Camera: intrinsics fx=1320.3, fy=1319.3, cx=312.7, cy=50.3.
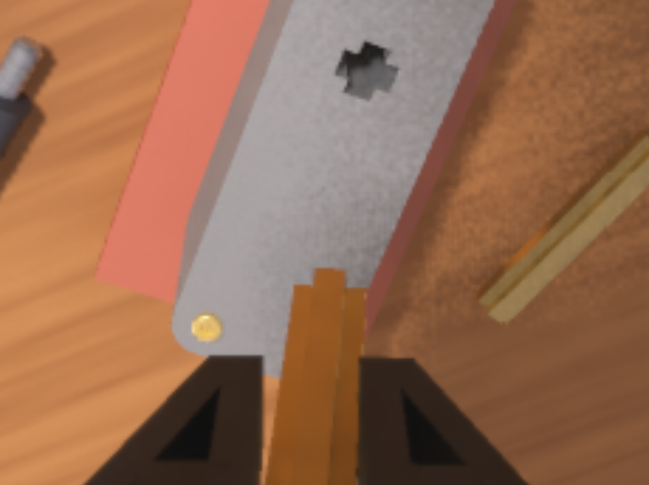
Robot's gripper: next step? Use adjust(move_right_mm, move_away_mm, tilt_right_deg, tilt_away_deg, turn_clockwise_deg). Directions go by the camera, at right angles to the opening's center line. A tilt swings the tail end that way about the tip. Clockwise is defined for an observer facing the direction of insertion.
adjust(7.2, -2.1, 5, -2, 20)
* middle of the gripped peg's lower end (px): [330, 298]
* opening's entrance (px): [366, 71]
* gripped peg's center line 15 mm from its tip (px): [321, 388]
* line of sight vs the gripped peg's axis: 33°
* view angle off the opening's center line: 22°
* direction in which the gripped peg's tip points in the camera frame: [0.07, -0.38, 0.92]
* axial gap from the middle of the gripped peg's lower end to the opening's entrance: 56.6 mm
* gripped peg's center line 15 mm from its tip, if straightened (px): [335, 383]
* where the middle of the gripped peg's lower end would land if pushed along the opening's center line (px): [318, 90]
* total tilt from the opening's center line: 5°
